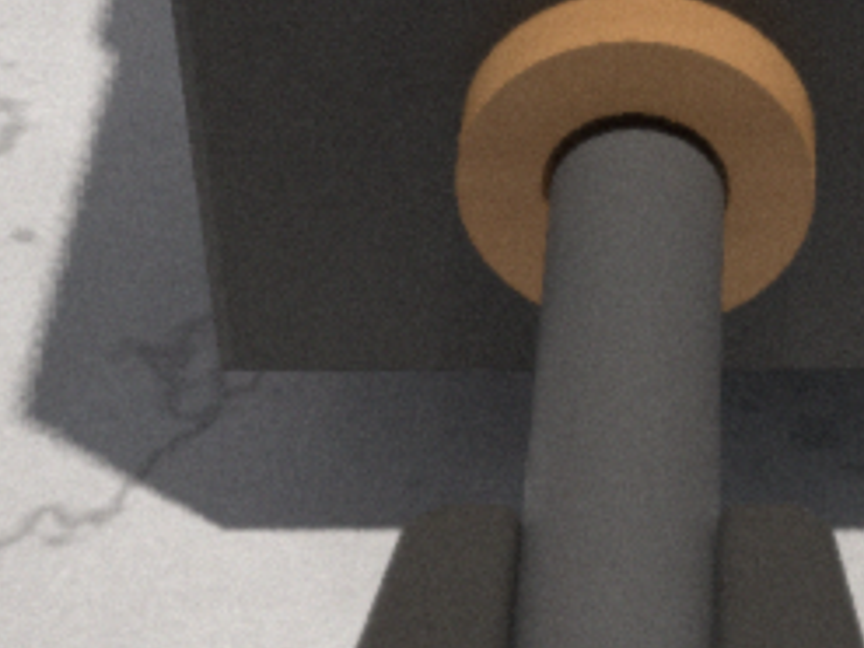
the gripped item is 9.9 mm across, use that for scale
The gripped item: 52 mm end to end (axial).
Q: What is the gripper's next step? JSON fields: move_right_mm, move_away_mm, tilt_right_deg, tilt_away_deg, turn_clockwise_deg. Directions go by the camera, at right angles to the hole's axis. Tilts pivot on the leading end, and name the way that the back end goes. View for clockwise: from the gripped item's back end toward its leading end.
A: {"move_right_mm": -0.1, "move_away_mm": 0.2, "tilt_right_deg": 0, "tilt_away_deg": 0, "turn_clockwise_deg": 0}
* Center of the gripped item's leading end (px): [636, 201]
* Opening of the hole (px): [635, 189]
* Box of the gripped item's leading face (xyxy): [549, 130, 723, 269]
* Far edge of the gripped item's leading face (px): [633, 269]
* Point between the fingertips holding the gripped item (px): [619, 542]
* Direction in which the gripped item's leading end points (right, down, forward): [0.00, -0.64, 0.77]
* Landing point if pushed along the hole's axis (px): [637, 186]
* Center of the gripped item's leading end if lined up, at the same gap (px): [634, 204]
